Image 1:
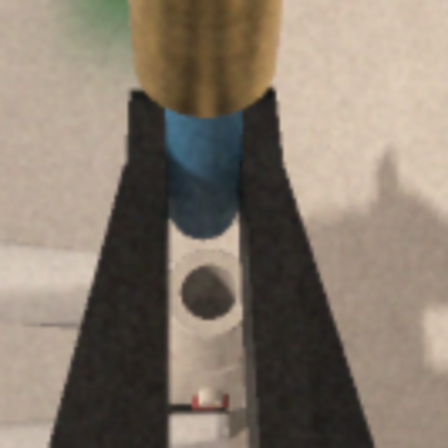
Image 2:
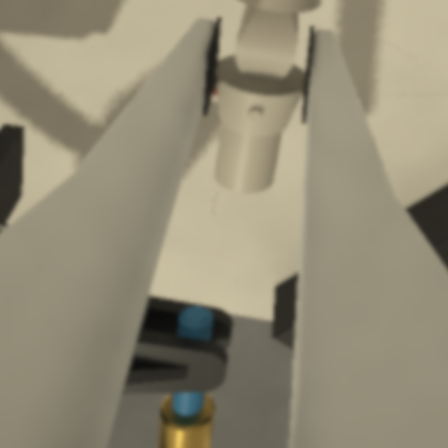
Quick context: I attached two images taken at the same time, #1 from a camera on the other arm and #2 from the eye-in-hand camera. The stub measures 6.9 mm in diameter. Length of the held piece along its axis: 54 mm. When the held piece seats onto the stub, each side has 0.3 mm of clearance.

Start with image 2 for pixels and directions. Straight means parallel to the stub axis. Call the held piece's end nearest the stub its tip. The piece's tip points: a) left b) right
a

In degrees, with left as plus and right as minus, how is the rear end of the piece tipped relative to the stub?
-3°

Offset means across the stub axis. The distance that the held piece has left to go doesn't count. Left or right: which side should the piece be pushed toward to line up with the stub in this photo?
left

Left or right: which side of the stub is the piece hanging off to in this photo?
right

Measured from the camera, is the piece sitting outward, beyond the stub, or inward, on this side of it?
Outward

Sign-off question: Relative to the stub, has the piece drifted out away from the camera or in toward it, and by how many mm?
Out away from the camera, 0.8 mm

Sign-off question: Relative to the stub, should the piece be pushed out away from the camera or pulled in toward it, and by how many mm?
In toward the camera, 0.8 mm
